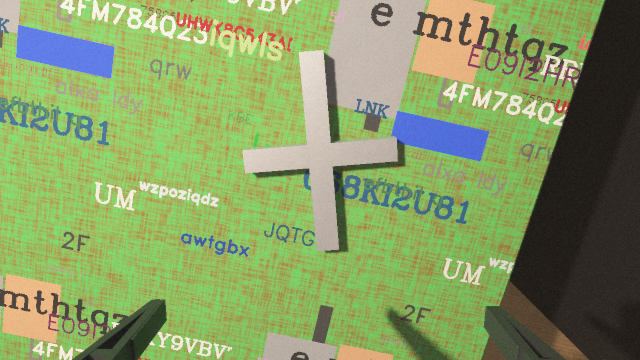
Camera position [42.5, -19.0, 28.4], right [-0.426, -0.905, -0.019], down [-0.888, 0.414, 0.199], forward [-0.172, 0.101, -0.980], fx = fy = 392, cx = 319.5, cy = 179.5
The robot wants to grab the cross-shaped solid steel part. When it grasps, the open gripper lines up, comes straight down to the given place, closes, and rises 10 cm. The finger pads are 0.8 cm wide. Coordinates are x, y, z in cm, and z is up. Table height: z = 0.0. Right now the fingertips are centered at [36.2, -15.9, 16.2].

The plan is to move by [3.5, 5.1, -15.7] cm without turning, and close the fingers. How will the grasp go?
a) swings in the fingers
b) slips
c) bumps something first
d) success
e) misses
c
